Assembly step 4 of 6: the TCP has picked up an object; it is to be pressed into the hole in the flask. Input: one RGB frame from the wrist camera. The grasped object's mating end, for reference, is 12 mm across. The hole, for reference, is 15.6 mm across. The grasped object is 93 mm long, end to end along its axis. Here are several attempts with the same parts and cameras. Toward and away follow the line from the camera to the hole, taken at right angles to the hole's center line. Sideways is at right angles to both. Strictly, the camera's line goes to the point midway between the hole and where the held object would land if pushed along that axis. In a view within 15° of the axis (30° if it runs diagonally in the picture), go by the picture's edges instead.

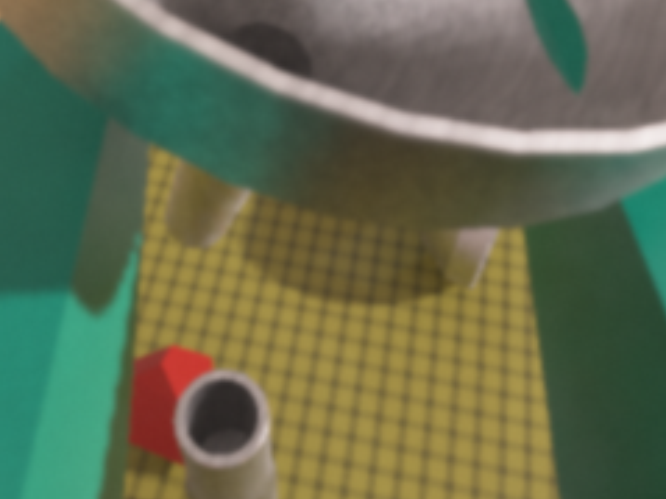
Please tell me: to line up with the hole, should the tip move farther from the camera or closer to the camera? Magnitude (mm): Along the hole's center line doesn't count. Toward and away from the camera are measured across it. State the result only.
5.9 mm closer
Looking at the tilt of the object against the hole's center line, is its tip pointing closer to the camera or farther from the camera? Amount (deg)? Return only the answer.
13° farther

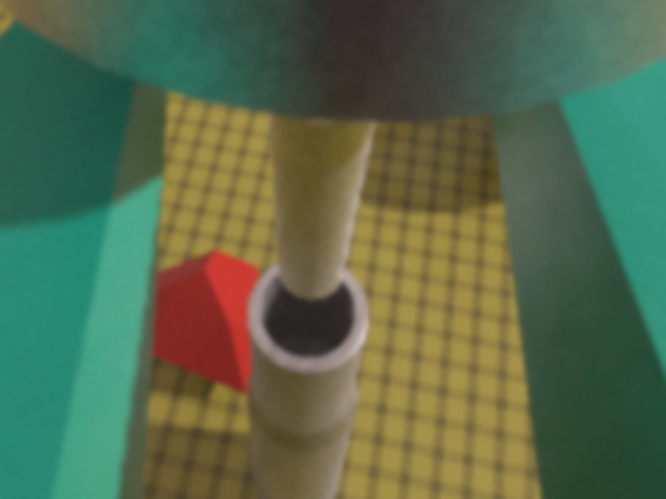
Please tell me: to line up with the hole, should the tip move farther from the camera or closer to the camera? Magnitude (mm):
0.0 mm
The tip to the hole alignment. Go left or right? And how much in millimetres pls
0.0 mm
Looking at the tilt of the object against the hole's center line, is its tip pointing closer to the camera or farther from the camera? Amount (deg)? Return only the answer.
0°

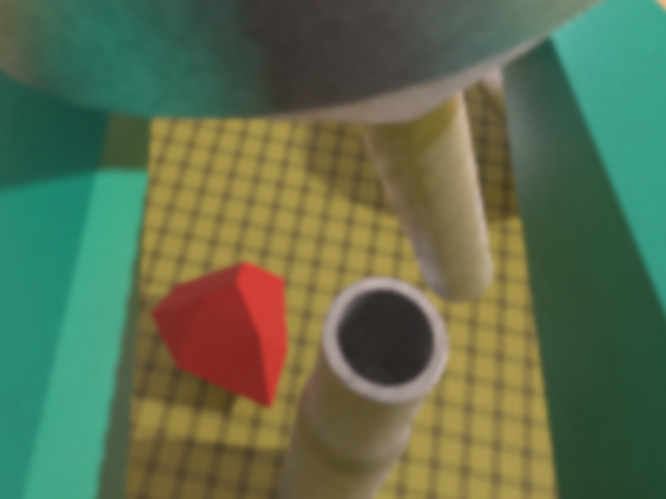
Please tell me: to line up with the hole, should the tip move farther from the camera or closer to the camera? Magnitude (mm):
6.9 mm closer
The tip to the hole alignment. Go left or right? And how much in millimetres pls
5.6 mm left

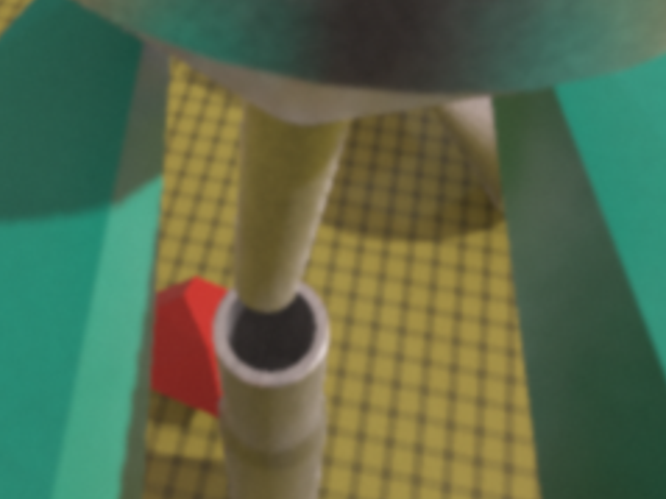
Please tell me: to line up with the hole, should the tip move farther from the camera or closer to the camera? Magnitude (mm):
2.9 mm farther
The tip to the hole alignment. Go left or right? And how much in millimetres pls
0.6 mm right
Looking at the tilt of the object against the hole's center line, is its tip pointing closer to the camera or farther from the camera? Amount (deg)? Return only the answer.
1° farther
